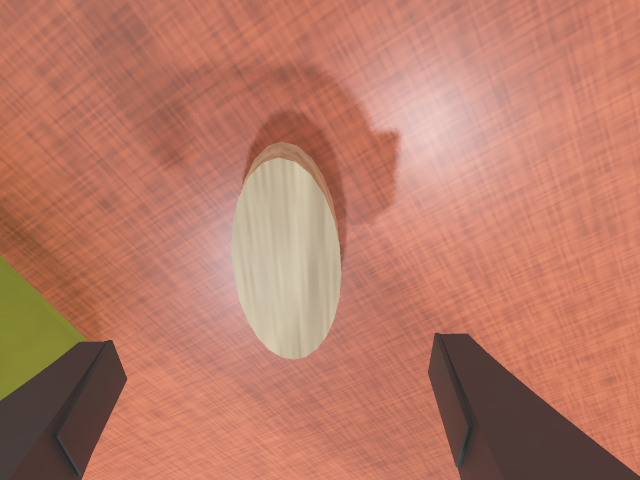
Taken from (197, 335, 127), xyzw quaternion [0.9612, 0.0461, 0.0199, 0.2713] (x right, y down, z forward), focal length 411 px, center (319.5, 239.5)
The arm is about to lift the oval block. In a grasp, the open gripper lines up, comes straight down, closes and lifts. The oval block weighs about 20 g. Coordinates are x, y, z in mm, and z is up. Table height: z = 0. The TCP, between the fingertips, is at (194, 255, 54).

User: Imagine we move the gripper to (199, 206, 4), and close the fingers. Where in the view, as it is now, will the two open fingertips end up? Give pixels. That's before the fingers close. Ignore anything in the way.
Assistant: (197, 351) and (384, 347)

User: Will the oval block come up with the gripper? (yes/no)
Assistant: no

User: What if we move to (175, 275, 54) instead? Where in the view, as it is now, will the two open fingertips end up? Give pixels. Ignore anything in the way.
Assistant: (19, 293) and (368, 286)

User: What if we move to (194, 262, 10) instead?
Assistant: (170, 244) and (403, 239)

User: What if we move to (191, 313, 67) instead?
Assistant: (6, 160) and (522, 149)

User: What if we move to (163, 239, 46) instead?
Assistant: (27, 373) and (302, 367)

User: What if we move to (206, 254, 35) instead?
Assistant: (187, 314) and (453, 308)

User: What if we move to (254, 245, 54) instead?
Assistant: (349, 399) and (634, 393)

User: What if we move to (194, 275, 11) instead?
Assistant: (165, 211) and (412, 206)
